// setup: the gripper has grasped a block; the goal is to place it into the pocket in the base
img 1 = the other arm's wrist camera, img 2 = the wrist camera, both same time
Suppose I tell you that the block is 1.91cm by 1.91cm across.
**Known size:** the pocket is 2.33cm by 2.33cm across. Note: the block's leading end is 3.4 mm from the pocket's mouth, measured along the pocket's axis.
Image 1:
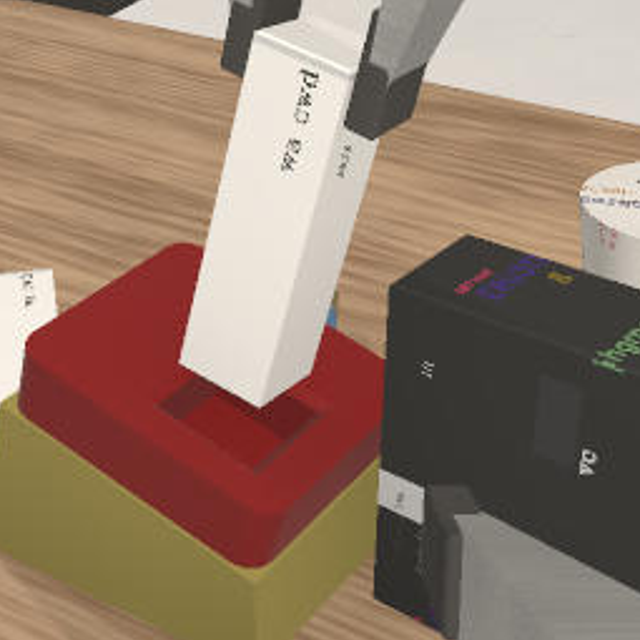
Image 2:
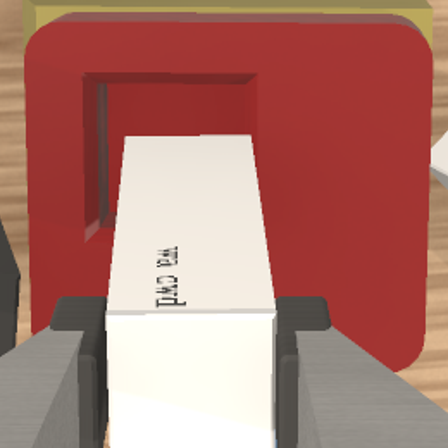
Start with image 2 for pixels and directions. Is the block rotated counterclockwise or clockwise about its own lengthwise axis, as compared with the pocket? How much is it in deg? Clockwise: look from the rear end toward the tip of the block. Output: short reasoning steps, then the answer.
Across its tip, its midline runs from (130, 194) to (247, 193)
Matched to the pocket, that would run from (130, 194) to (247, 193)
So it's rolled about 0°
Answer: 0°

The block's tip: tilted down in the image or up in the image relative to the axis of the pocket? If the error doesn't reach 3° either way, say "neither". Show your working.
Tip at (188, 193)
50 mm back along its center line: (191, 328)
If it were straight, that would be at (155, 277)
The difference has a component of 52.5 px down in the image
At about 7.77 px/mm, that's 52.5 / 7.77 = 6.8 mm
Its rear end leans asin(6.8 / 50) = 8° that way, so its tip points up in the image
Answer: Up

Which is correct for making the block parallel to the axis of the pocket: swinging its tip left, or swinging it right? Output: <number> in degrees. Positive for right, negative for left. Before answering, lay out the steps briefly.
Tip at (188, 193)
50 mm back along its center line: (191, 328)
If it were straight, that would be at (155, 277)
The difference has a component of 34.9 px right
At about 8.04 px/mm, that's 34.9 / 8.04 = 4.3 mm
Its rear end leans asin(4.3 / 50) = 5° that way, so its tip points left
Answer: 5

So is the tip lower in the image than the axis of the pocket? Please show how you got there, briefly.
Tip at (188, 193), pocket at (170, 159)
Gap along the axis ≈ 3.4 mm
Pushed straight in, it lands at (190, 189)
Its miss has a component of 29.4 px down in the image
Scale that way ≈ 6.26 px/mm
Offset = 29.4 / 6.26 = 4.7 mm
Answer: Yes

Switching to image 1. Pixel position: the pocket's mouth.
(240, 402)

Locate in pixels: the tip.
(245, 370)

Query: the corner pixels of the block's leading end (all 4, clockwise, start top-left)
(182, 365), (232, 335), (306, 374), (258, 407)

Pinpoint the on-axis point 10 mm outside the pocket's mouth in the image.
(251, 364)

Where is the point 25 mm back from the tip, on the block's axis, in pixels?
(274, 259)

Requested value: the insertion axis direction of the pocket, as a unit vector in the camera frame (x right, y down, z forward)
[-0.21, 0.71, 0.67]

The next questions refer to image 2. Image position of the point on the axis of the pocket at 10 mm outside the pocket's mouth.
(164, 171)

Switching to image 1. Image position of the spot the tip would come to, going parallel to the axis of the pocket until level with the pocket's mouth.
(241, 382)
